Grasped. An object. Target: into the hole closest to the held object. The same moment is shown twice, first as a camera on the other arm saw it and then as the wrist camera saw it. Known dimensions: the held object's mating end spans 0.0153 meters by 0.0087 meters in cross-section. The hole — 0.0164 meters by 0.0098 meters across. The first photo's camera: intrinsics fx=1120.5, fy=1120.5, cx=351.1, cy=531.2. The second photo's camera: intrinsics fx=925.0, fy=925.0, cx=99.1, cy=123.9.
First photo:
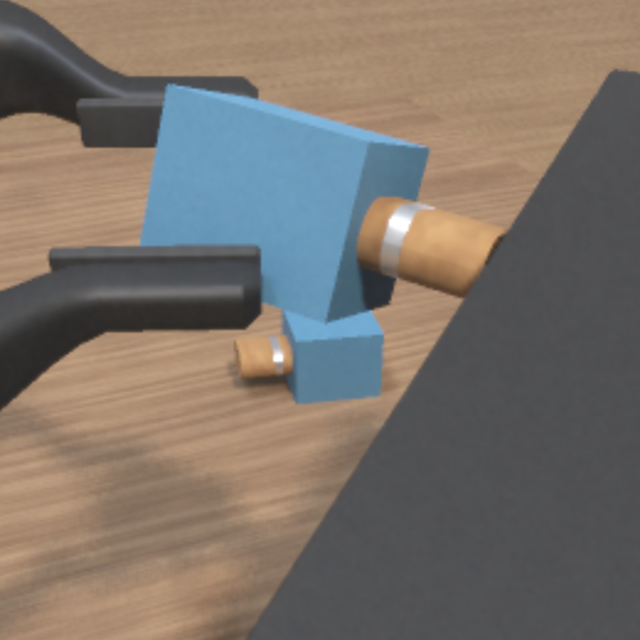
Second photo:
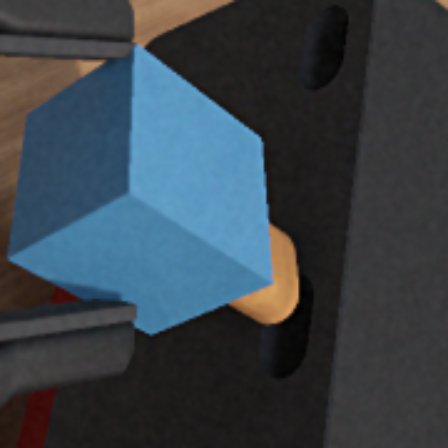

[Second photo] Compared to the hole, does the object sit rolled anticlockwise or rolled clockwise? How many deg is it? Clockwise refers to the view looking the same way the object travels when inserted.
18.5° anticlockwise
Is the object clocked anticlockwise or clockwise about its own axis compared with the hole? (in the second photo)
Anticlockwise
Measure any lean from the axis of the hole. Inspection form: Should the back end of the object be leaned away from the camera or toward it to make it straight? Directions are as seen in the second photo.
The back end should be leaned 3.5° away from the camera.
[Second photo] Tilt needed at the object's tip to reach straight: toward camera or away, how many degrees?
Toward, 3.5°
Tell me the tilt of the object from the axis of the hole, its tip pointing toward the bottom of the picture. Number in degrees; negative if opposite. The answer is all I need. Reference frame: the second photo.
6.0
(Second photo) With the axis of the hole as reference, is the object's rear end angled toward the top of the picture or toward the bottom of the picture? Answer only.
Up
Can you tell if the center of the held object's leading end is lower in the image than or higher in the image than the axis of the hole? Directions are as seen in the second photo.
Higher
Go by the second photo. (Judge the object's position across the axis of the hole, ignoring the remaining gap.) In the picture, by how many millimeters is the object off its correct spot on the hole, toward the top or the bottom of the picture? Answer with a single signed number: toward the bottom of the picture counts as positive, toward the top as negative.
-6 mm
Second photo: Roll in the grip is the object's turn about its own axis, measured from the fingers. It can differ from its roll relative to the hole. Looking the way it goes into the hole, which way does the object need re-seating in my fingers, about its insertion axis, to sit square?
Clockwise
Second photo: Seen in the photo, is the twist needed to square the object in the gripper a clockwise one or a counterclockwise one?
It's a clockwise twist.
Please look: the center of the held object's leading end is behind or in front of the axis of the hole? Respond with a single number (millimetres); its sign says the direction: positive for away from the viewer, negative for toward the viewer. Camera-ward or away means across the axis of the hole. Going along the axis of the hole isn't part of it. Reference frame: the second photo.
2
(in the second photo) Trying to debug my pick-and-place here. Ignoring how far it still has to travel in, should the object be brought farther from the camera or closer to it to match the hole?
Closer
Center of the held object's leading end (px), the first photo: [496, 267]
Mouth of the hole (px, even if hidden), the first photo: [511, 289]
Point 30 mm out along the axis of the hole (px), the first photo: [275, 247]
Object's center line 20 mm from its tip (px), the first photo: [349, 222]
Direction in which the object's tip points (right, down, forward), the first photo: [0.90, 0.35, -0.25]
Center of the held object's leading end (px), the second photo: [274, 279]
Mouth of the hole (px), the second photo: [285, 324]
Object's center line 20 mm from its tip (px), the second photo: [186, 222]
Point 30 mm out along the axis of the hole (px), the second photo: [130, 258]
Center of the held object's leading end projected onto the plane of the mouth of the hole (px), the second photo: [289, 285]
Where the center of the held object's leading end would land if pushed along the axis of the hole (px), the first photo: [522, 272]
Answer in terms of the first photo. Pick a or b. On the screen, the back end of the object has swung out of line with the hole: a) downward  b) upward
b
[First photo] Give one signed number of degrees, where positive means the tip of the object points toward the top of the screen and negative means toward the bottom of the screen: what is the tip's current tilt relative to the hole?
-6.6
